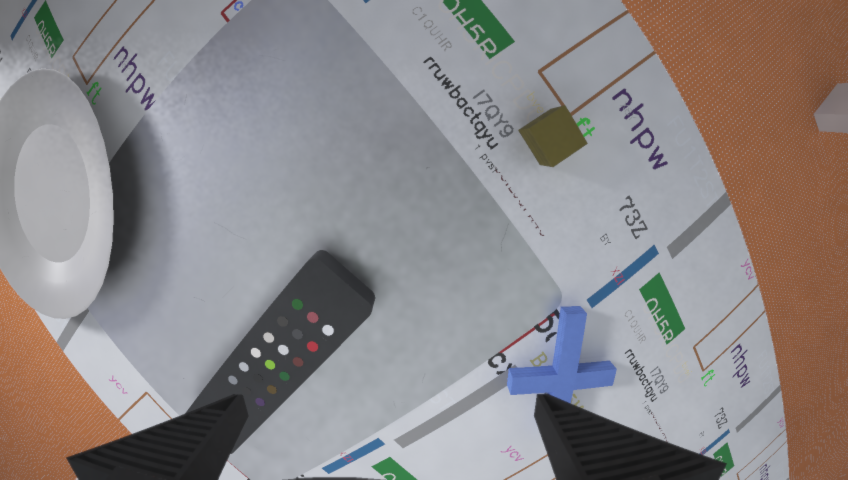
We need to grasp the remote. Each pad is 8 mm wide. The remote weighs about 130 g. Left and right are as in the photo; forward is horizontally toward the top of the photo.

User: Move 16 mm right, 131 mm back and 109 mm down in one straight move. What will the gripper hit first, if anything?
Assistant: Nothing

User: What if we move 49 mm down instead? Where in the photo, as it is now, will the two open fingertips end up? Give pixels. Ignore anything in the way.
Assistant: (291, 333) and (502, 330)

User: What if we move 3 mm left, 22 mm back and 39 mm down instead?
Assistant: (285, 394) and (495, 393)

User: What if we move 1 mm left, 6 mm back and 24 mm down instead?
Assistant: (272, 379) and (513, 377)

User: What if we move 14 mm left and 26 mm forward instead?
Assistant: (185, 322) and (492, 324)

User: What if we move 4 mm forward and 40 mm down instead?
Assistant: (283, 332) and (507, 329)

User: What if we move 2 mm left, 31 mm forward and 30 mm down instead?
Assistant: (260, 272) and (515, 267)

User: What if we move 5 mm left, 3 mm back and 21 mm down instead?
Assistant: (256, 375) and (502, 375)
